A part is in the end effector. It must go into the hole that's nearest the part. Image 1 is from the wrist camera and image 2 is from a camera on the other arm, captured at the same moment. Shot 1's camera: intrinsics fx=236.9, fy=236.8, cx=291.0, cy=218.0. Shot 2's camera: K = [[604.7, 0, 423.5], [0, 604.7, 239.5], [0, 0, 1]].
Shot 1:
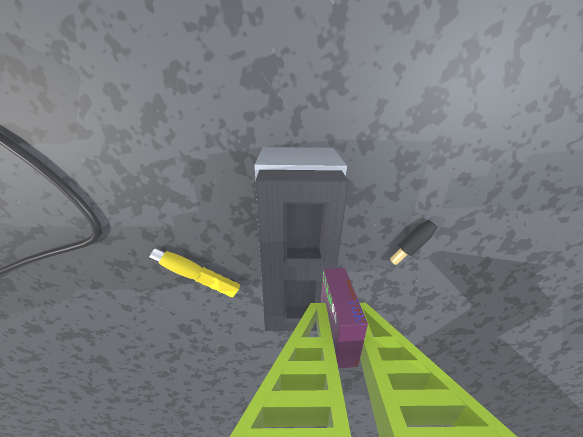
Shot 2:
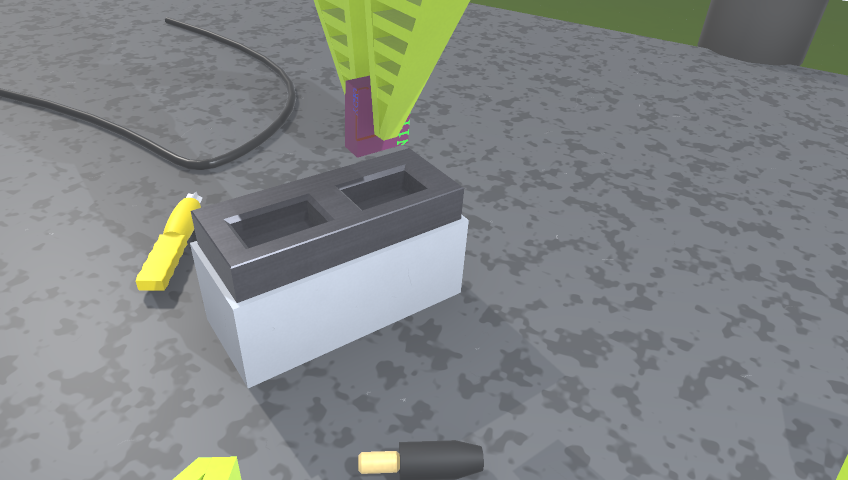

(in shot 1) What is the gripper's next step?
Tilt the part's rear end 4 degrees left, pivoting on its leading end. Move the part 6.1 mm left and 9.3 mm to the near side. Then guide it straight in.

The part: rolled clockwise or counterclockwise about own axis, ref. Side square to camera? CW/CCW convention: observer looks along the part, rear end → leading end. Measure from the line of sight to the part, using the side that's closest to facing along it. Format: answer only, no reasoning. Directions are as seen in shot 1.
clockwise
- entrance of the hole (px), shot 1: (305, 234)
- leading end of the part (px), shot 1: (331, 288)
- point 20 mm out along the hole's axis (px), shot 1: (309, 269)
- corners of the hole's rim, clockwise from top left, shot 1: (287, 205), (326, 206), (321, 260), (286, 260)
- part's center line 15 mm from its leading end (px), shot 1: (344, 328)
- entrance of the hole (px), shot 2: (384, 186)
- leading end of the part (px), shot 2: (376, 145)
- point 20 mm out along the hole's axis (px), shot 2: (385, 130)
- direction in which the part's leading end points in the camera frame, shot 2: [-0.09, 0.77, 0.63]
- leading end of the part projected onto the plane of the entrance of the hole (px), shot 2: (376, 204)
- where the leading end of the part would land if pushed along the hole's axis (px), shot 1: (323, 251)
